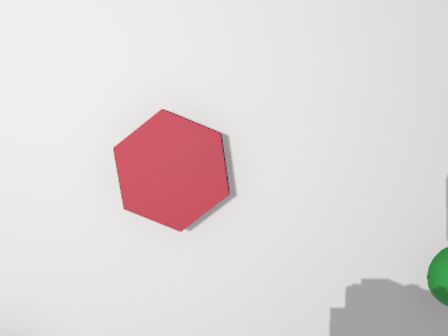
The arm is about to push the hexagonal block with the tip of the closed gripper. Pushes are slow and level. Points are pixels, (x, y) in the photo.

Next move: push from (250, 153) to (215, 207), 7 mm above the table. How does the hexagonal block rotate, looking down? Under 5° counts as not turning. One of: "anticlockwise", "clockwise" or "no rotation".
clockwise
